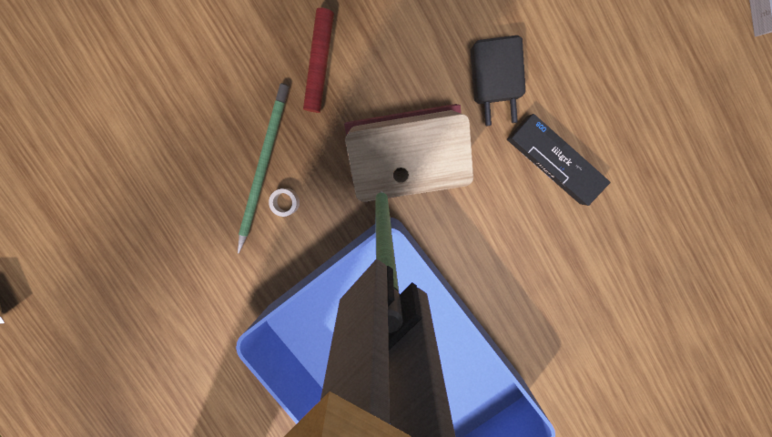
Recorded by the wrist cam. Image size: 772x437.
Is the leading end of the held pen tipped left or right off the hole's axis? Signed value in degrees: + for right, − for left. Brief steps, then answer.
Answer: Leading end at (381, 191)
50 mm back along its center line: (382, 216)
If it were straight, that would be at (381, 220)
The difference has a component of 1.6 px right
At about 1.97 px/mm, that's 1.6 / 1.97 = 0.8 mm
Its tail end leans asin(0.8 / 50) = 1° that way, so its leading end points left
Answer: -1

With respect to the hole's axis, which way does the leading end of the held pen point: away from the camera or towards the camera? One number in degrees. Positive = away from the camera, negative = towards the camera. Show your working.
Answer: Leading end at (381, 191)
50 mm back along its center line: (382, 216)
If it were straight, that would be at (381, 220)
The difference has a component of 3.3 px towards the camera
At about 1.84 px/mm, that's 3.3 / 1.84 = 1.8 mm
Its tail end leans asin(1.8 / 50) = 2° that way, so its leading end points away from the camera
Answer: 2

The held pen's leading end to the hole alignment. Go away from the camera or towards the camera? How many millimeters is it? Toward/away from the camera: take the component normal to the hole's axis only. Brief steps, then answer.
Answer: Leading end at (381, 191), hole at (400, 175)
Gap along the axis ≈ 1.6 mm
Pushed straight in, it lands at (381, 190)
Its miss has a component of 12.9 px away from the camera
Scale that way ≈ 1.5 px/mm
Offset = 12.9 / 1.5 = 8.6 mm
Answer: Towards, 8.6 mm

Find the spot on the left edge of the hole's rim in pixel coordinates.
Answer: (393, 176)

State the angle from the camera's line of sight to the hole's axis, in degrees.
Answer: 15°

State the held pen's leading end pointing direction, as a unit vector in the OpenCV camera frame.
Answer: [-0.02, -0.31, 0.95]

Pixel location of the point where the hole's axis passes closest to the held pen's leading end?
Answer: (401, 176)

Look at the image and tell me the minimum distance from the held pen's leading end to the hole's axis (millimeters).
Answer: 16.2 mm
